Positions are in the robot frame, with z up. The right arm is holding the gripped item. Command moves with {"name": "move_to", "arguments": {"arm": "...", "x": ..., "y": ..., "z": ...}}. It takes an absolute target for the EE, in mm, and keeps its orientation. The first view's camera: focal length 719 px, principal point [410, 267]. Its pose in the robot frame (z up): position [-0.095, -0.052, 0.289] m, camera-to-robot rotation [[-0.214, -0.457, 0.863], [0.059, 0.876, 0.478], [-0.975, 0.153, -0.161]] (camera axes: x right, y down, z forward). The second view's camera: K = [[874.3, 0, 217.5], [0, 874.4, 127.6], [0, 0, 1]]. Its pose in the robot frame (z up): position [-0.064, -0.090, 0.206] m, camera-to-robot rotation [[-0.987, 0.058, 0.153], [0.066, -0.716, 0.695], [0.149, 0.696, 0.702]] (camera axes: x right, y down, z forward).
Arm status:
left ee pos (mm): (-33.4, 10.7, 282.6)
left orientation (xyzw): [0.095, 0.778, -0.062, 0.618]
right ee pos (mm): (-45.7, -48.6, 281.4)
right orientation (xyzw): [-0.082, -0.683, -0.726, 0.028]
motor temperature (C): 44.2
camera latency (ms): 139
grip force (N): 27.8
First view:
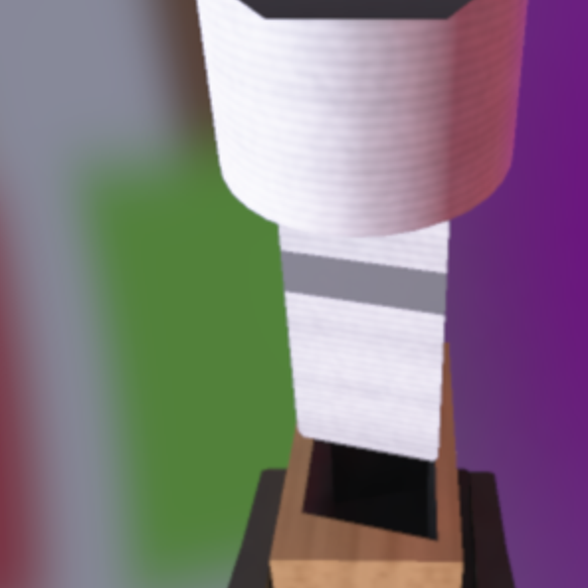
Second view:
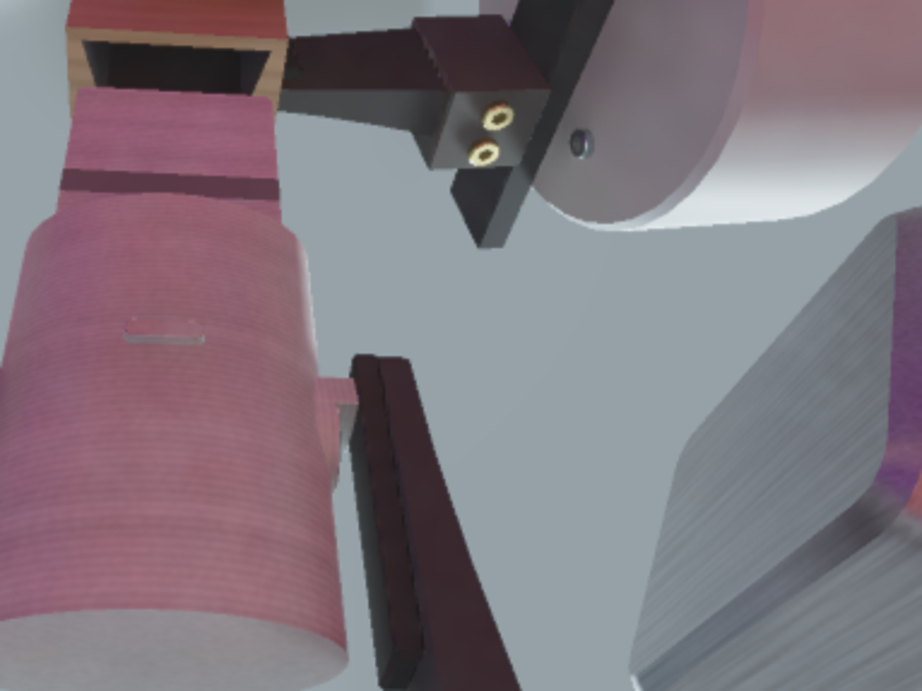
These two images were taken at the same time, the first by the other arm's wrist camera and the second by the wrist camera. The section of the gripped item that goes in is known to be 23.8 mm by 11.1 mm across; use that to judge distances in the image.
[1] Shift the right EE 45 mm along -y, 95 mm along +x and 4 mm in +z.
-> {"name": "move_to", "arguments": {"arm": "right", "x": 49.3, "y": -93.6, "z": 285.4}}
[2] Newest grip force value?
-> 27.8 N
